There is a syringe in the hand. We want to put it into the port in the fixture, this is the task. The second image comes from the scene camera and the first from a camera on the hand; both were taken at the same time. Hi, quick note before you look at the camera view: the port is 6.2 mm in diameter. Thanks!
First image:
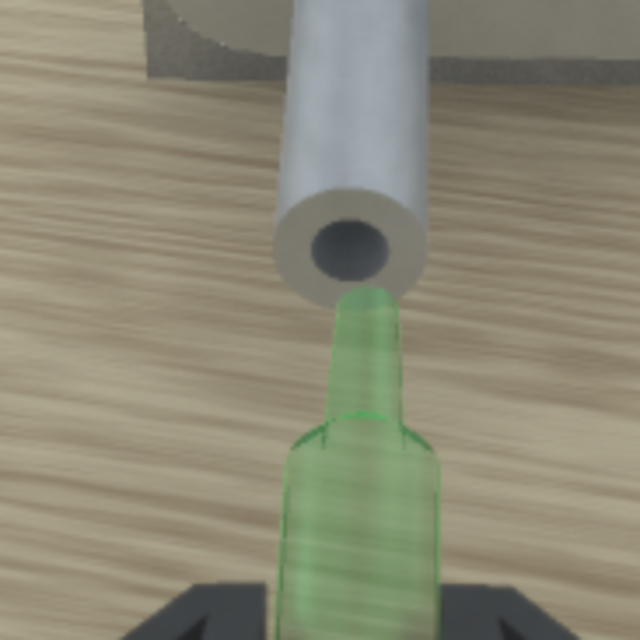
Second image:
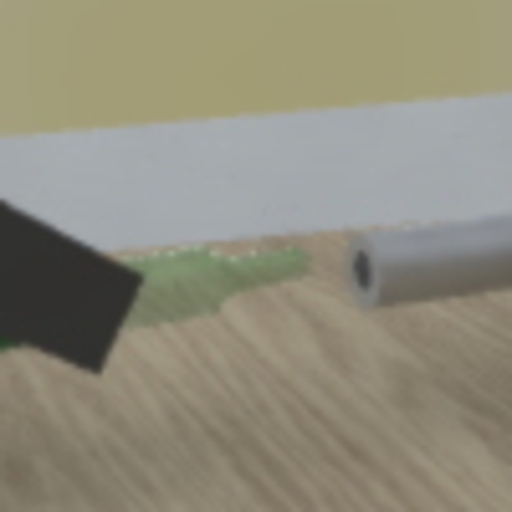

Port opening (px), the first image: (350, 251)
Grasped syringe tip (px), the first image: (368, 309)
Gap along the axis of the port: 11.0 mm
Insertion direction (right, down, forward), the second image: [0.94, -0.13, 0.31]
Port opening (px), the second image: (362, 271)
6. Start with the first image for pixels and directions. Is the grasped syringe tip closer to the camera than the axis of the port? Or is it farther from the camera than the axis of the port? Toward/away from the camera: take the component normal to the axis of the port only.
Closer
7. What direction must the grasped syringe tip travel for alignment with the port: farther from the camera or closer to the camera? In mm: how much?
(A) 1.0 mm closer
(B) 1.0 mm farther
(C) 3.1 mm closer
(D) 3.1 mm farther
D
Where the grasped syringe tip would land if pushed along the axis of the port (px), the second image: (366, 253)
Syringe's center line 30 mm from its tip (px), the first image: (357, 624)
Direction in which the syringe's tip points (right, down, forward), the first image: [0.01, -0.66, 0.75]
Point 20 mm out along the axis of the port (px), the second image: (247, 286)
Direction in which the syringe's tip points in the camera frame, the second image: [0.94, -0.17, 0.30]
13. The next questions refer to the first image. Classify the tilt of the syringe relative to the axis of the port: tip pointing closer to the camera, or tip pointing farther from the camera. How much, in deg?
Closer, 3°
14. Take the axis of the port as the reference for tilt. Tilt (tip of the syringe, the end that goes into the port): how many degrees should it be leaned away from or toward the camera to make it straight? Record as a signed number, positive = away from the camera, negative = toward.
3°
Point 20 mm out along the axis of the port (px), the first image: (342, 422)
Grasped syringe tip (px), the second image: (303, 262)
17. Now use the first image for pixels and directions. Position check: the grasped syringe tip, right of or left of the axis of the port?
Right
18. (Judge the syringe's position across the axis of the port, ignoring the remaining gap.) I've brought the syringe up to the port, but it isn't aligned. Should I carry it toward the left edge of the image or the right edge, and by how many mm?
The left edge, 1.5 mm
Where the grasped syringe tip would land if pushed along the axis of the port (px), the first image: (371, 220)
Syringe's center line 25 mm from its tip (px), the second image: (157, 289)
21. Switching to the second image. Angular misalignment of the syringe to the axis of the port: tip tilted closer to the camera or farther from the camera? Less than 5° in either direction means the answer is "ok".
ok
